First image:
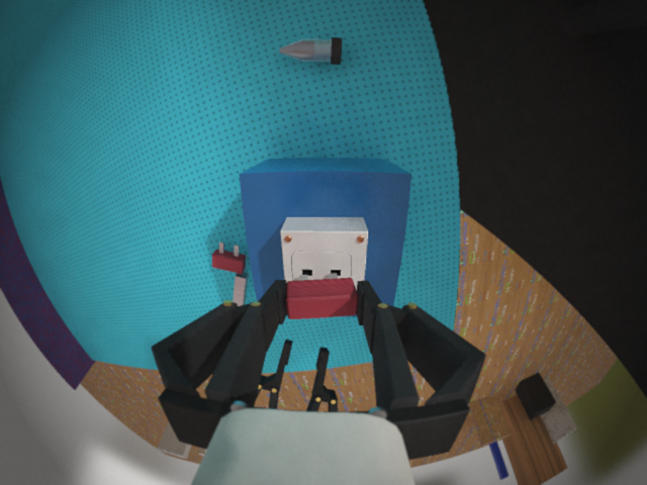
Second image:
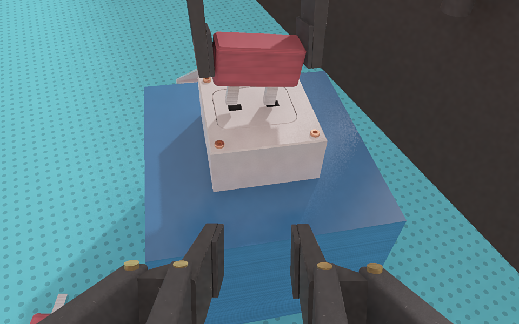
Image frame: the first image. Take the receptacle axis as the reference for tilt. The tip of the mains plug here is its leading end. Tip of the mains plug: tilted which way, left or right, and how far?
7° to the left

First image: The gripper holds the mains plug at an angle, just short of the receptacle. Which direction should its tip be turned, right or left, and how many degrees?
Right, 7 degrees

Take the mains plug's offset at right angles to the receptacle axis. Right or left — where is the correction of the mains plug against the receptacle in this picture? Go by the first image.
Right

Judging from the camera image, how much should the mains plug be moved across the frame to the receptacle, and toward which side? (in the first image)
2 mm toward the right
